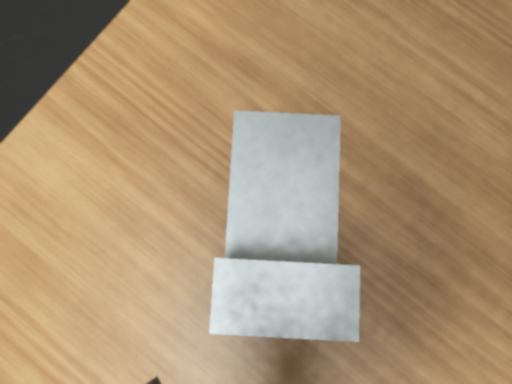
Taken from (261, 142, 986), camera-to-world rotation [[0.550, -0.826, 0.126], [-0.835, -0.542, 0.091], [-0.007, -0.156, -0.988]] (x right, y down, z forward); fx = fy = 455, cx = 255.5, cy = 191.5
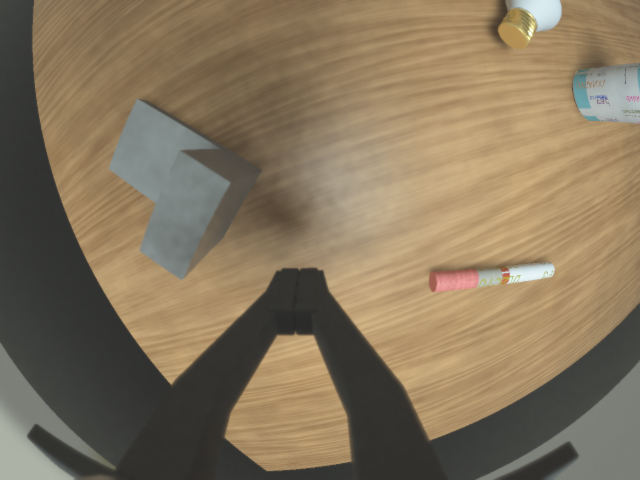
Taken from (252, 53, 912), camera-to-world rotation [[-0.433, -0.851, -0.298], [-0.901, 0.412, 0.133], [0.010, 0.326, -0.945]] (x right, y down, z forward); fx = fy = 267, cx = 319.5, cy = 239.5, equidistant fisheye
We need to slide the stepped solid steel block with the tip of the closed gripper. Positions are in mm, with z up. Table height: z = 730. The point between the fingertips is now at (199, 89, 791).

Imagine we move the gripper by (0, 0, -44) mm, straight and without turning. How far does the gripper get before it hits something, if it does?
All the way

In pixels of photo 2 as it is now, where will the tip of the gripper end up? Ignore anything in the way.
(304, 248)

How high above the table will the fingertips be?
17 mm
